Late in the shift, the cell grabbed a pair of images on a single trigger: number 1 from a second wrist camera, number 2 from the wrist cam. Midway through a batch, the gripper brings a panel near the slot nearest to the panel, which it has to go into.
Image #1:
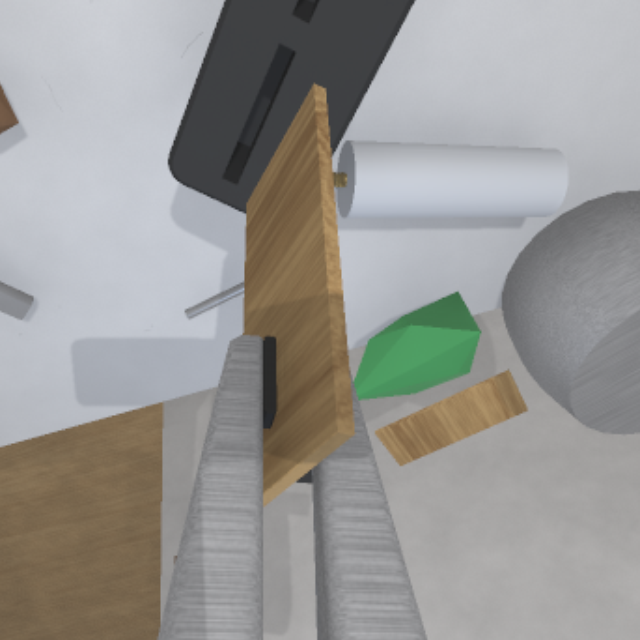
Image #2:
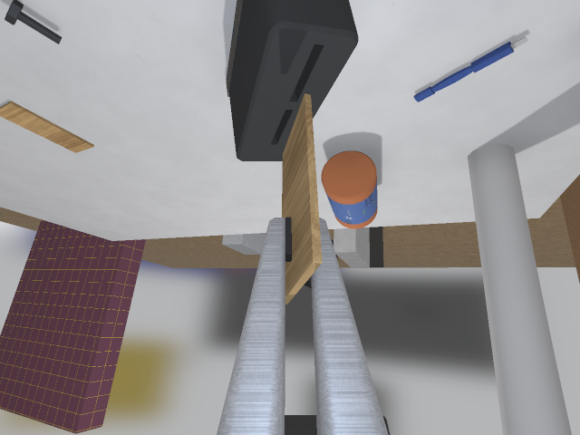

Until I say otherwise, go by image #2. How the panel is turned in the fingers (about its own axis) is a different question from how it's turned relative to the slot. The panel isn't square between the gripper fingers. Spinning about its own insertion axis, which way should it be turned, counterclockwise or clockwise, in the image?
counterclockwise
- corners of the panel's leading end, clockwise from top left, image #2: (304, 93), (310, 94), (287, 155), (282, 154)
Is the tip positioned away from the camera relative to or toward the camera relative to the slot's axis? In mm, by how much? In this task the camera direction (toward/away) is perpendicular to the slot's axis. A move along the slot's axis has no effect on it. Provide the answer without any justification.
away, 1 mm
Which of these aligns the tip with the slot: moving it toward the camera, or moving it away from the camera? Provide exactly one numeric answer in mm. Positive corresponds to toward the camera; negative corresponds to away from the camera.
1
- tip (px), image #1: (282, 151)
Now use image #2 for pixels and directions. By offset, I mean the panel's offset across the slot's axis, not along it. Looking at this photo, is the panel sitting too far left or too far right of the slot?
It's sitting too far left.
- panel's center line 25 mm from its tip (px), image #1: (283, 225)
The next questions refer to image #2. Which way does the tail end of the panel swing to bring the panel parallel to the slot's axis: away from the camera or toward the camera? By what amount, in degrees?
away, 20°
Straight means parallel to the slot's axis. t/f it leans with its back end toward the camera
true
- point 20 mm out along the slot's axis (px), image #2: (311, 109)
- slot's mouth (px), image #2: (304, 76)
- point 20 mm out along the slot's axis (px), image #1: (247, 142)
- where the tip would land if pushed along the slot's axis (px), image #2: (287, 81)
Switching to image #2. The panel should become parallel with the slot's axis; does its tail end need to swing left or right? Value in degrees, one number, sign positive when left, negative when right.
-5
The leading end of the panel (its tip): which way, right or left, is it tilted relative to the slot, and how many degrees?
Right, 5°
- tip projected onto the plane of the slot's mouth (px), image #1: (290, 117)
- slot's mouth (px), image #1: (256, 119)
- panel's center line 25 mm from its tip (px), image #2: (296, 163)
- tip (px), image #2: (295, 127)
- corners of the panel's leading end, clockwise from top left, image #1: (313, 83), (325, 88), (256, 206), (246, 203)
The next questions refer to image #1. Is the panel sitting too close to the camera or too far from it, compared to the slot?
Too close
